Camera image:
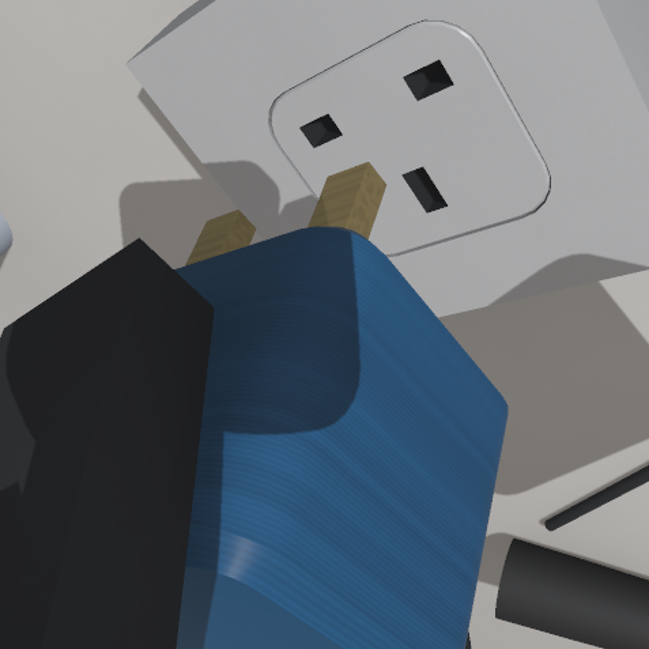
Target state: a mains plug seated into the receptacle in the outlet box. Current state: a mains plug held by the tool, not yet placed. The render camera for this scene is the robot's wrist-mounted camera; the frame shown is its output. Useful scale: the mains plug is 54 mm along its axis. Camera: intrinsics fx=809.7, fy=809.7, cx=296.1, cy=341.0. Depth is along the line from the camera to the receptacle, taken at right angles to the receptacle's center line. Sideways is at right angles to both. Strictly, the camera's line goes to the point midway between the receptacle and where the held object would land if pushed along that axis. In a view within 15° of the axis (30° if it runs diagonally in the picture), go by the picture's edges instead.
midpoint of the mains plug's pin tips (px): (332, 248)
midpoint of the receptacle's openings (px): (402, 155)
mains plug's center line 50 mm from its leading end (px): (203, 598)
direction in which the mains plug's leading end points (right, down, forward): [0.29, -0.80, 0.53]
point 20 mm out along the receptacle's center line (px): (358, 229)
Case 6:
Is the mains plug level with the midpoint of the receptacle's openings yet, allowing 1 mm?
no
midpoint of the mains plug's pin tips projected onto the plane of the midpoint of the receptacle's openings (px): (404, 129)
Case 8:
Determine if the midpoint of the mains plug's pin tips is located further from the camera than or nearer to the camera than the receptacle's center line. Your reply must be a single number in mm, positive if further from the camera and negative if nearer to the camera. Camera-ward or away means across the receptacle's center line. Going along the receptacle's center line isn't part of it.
-4.7
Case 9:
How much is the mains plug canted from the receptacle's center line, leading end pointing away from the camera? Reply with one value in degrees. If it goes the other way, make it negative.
-4
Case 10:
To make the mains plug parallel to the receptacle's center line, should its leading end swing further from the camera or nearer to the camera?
further
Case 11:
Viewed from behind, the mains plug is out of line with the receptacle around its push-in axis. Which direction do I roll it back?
Counterclockwise
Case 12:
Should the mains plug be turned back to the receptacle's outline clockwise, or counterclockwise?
counterclockwise
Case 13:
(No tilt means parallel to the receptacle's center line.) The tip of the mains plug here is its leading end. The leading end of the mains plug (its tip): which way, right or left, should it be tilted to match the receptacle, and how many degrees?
Right, 9°
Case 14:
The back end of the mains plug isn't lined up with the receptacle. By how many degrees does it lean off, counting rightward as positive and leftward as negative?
+9°
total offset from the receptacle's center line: 5.0 mm
